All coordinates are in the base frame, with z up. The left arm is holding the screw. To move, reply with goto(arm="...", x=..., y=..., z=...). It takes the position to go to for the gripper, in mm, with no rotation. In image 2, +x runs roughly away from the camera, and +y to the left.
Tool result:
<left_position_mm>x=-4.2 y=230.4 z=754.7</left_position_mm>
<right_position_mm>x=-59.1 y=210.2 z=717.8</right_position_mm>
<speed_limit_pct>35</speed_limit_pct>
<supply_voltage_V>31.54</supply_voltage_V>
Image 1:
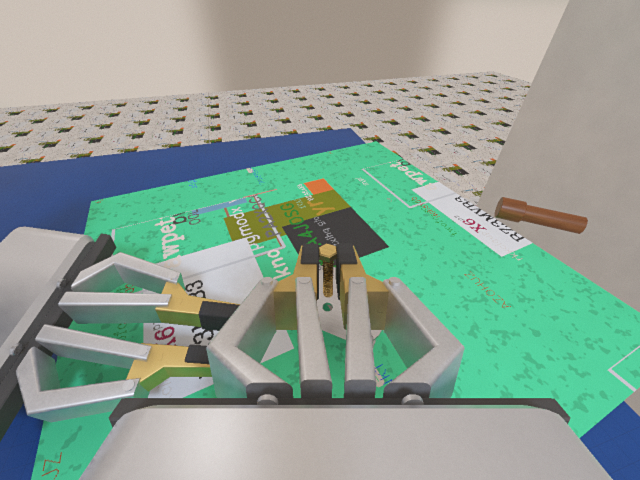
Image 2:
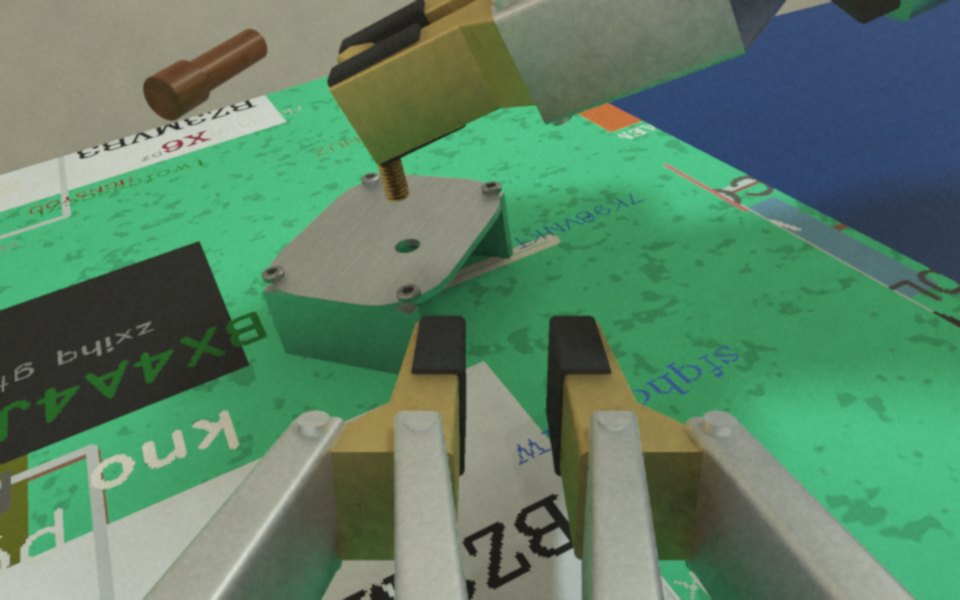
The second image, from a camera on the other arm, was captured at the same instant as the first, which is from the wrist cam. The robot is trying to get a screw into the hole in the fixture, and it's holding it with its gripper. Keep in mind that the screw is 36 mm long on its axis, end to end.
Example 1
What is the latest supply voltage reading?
31.54 V
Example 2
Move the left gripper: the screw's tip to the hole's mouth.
goto(arm="left", x=-4.2, y=230.9, z=740.5)
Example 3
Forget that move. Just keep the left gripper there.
goto(arm="left", x=-4.2, y=230.4, z=754.7)
